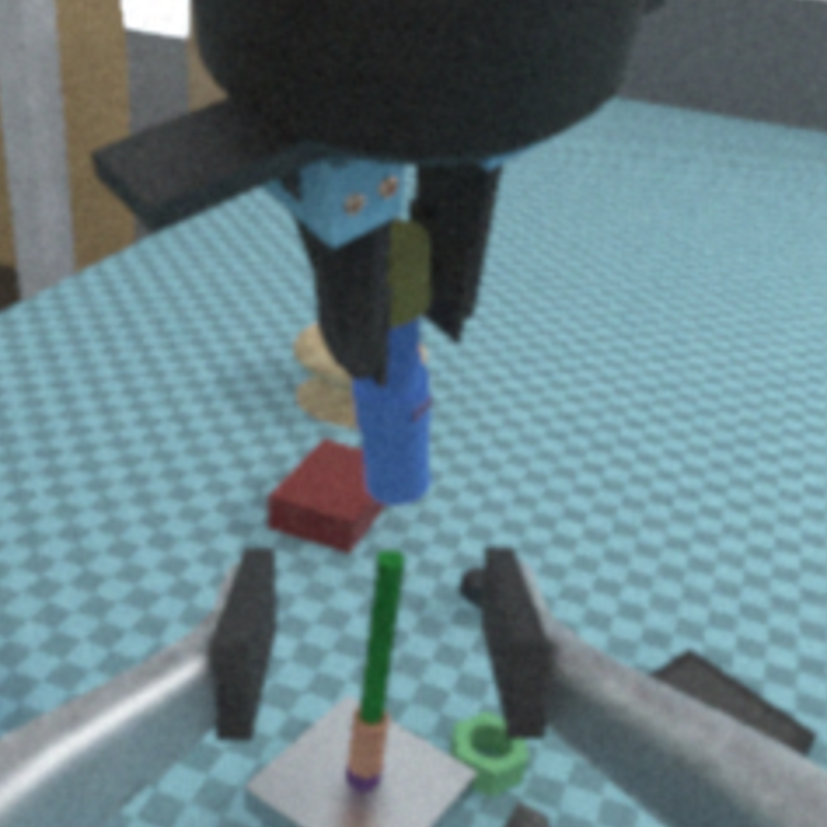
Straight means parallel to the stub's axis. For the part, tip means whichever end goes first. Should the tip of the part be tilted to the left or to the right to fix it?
The tip should be tilted to the left.
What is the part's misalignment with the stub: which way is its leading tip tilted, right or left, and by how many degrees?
Right, 8 degrees
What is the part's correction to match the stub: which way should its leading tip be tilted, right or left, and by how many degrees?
Left, 8 degrees
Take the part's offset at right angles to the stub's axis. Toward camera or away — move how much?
3.4 mm toward the camera.
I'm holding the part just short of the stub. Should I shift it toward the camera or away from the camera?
I should shift it toward the camera.
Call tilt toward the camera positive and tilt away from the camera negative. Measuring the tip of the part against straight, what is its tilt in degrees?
-14°
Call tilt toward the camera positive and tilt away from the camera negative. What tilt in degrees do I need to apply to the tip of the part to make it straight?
+14°
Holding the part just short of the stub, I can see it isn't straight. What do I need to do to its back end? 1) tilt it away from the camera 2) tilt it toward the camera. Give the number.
1
